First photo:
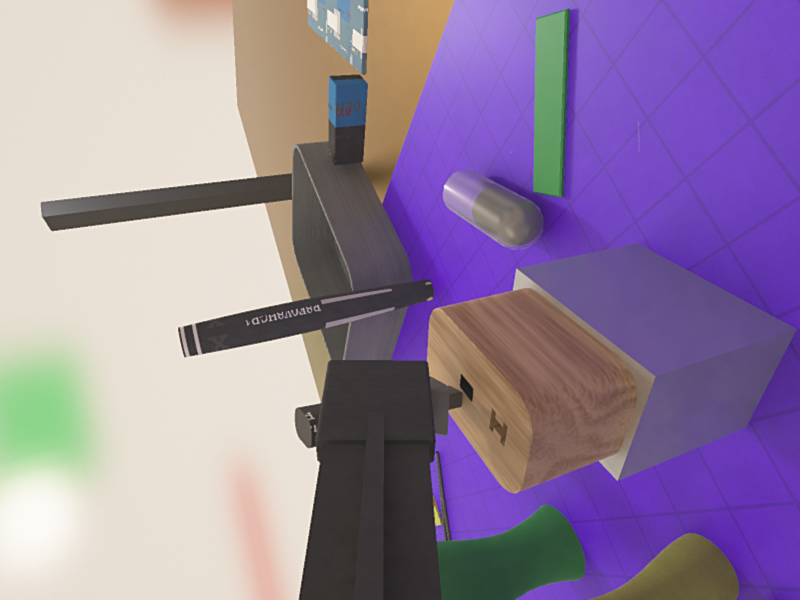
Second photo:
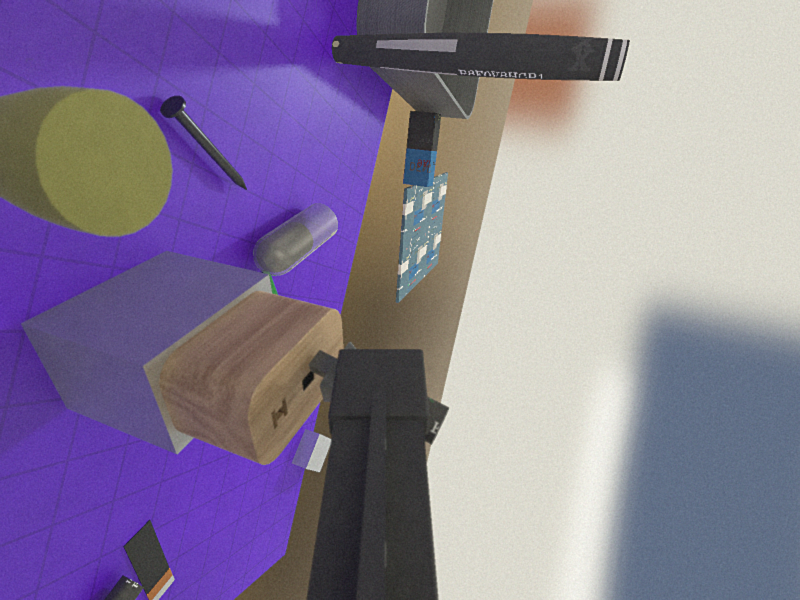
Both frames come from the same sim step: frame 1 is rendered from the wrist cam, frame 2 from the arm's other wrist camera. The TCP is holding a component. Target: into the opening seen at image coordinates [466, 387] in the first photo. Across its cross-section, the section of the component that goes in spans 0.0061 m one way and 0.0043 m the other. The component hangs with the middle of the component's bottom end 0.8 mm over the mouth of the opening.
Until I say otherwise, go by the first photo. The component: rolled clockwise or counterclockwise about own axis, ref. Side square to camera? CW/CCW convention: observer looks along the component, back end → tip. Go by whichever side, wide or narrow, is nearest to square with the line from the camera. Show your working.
Across its tip, its midline runs from [455, 403] to [456, 388]
Square to the camera, that would run from [457, 404] to [454, 388]
So it's rolled about 25° clockwise
Final answer: Clockwise

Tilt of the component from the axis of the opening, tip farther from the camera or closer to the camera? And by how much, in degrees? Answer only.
11 deg farther

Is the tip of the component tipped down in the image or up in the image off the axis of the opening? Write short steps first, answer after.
Tip at [455, 396]
30 mm back along its center line: [352, 417]
If it were straight, that would be at [348, 428]
The difference has a component of 9.1 px up in the image
At about 4.23 px/mm, that's 9.1 / 4.23 = 2.2 mm
Its back end leans asin(2.2 / 30) = 4° that way, so its tip points down in the image
Final answer: Down

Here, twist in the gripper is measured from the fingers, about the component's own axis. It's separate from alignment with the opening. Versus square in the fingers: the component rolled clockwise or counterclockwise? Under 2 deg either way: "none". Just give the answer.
Counterclockwise

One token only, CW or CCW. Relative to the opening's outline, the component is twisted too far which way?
CCW

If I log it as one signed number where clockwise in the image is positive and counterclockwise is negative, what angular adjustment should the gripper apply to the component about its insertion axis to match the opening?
19°

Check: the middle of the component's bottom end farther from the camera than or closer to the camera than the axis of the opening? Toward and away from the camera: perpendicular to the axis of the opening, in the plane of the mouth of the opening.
Farther

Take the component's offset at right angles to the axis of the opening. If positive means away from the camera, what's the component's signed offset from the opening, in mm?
+6.2 mm

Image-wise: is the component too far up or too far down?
Too far down

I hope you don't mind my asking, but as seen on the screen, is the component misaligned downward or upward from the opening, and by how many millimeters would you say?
Downward, 1.2 mm

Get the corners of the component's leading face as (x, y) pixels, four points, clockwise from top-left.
[449, 384], [463, 392], [462, 407], [448, 399]

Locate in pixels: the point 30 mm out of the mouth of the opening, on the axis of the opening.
[355, 420]

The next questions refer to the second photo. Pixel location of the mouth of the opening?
[308, 379]

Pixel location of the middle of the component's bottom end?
[314, 360]

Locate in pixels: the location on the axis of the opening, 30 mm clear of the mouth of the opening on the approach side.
[399, 407]

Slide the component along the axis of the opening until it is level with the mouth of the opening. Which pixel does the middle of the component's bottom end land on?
[312, 359]

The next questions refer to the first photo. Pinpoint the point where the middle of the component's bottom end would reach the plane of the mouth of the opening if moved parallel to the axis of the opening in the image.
[458, 395]
